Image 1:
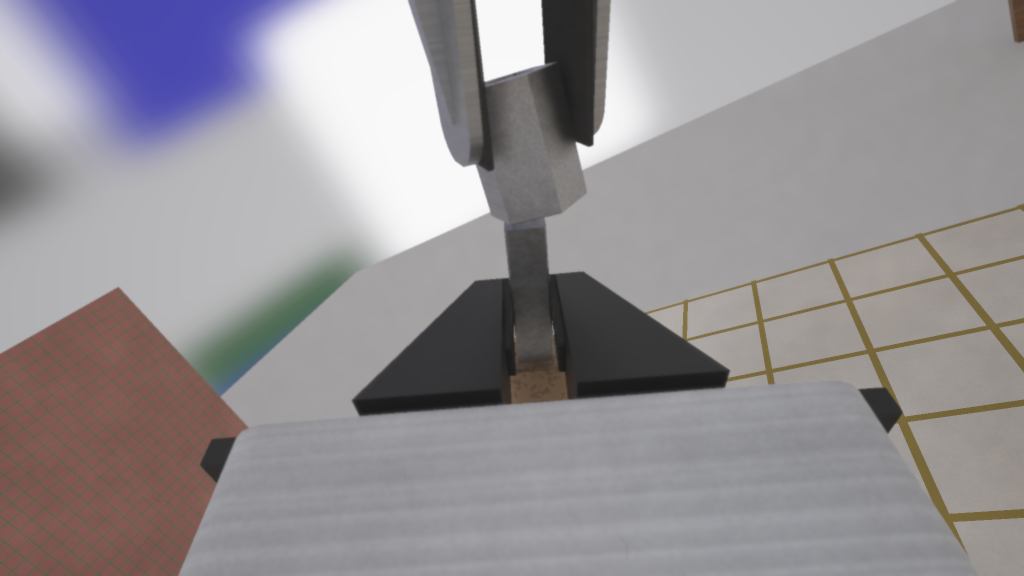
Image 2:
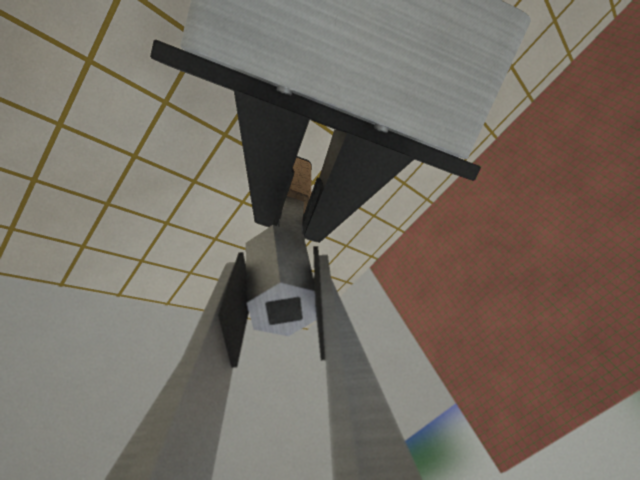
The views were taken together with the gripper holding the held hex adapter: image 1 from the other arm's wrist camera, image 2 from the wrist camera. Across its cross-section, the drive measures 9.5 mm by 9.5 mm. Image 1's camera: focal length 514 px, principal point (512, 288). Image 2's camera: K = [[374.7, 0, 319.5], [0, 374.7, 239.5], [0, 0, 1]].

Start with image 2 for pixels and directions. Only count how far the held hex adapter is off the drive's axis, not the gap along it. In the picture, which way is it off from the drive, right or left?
left

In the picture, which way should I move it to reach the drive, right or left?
right
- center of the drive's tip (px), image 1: (524, 221)
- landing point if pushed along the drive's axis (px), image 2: (277, 244)

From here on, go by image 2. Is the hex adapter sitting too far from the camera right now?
No
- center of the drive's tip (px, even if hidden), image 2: (285, 252)

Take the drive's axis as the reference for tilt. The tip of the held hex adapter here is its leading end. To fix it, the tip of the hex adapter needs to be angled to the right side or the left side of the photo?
It needs to be angled to the right side.
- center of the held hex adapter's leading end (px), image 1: (538, 205)
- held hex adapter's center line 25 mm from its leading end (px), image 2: (283, 304)

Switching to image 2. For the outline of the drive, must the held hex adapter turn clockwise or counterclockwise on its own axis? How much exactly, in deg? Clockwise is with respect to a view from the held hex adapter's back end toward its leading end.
clockwise, 24°

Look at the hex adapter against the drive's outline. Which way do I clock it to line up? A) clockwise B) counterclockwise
A
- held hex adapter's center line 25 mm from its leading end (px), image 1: (507, 90)
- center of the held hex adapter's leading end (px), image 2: (276, 251)
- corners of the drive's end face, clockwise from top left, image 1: (504, 215), (543, 212), (546, 226), (503, 230)
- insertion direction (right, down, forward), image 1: [0.09, 0.87, 0.48]
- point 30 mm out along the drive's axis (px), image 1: (512, 83)
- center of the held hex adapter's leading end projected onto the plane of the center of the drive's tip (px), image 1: (539, 223)

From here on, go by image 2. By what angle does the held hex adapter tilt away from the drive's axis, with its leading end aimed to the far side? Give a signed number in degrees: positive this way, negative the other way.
-5
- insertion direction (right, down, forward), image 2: [-0.02, -0.50, 0.86]

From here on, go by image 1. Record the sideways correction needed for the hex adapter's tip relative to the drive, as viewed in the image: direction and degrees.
Left, 11°

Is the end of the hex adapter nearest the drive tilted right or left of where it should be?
right
